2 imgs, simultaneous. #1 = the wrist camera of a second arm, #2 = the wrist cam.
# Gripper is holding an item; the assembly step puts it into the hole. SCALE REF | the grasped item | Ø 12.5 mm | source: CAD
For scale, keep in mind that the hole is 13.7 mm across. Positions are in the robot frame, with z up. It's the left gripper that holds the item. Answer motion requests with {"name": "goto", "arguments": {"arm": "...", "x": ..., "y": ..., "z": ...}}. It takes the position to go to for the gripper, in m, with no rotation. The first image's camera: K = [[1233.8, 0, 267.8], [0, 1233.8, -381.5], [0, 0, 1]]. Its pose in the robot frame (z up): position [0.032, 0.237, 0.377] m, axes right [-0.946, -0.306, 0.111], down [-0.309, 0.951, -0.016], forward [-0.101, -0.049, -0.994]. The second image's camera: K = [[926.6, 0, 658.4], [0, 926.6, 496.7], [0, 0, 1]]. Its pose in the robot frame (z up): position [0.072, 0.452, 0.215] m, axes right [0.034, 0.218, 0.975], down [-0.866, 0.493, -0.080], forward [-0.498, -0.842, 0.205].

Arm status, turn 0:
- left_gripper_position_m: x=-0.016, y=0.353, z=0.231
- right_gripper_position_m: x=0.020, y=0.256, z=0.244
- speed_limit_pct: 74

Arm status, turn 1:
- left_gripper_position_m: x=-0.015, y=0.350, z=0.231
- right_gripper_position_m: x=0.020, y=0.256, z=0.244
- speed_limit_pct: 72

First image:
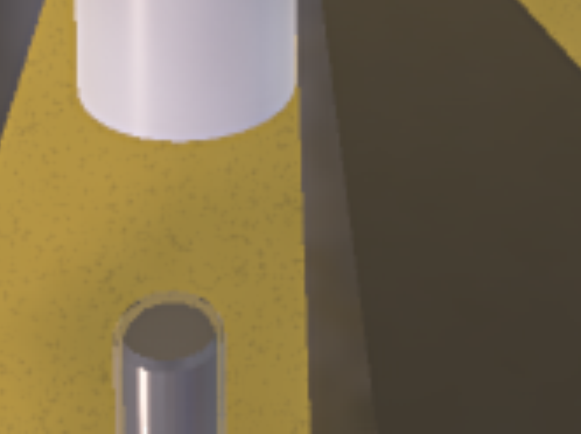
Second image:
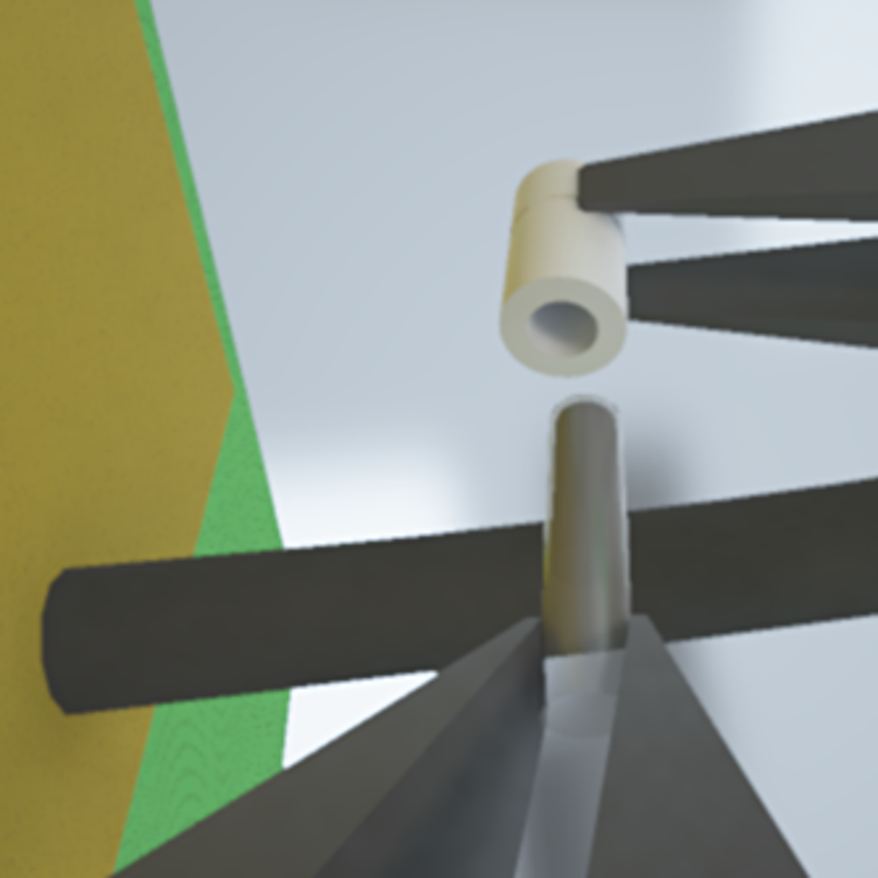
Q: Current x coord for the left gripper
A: -0.015

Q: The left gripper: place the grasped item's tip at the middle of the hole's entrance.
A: {"name": "goto", "arguments": {"arm": "left", "x": -0.009, "y": 0.324, "z": 0.231}}
